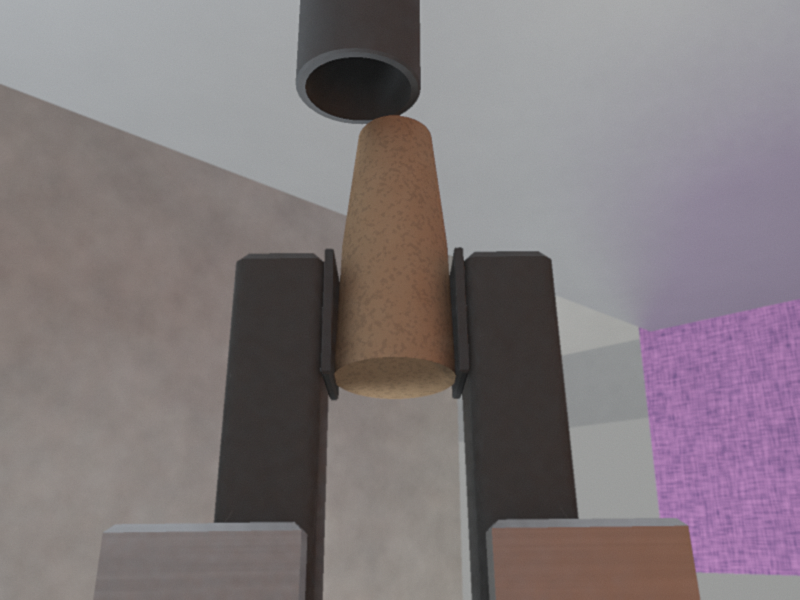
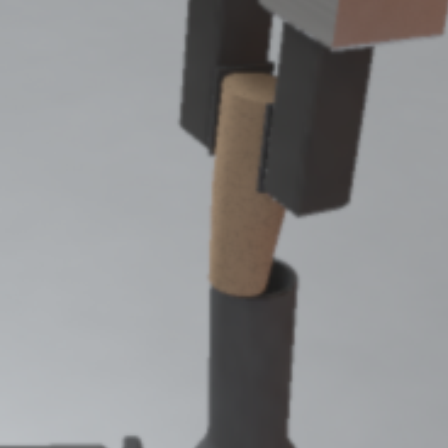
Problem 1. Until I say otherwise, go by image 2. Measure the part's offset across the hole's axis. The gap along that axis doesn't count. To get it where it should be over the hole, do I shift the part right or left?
right
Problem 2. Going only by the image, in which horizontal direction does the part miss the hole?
Leftward
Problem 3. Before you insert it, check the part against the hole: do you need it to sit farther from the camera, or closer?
Farther
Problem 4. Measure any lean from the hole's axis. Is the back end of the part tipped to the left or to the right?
right
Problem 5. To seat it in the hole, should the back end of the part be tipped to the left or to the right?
left
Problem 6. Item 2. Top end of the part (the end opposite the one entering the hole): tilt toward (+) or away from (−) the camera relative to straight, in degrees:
-4°
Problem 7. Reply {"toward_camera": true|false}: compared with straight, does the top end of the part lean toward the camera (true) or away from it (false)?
{"toward_camera": false}
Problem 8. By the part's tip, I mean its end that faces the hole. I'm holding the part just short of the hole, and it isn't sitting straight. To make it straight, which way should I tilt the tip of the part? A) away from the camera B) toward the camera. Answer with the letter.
A
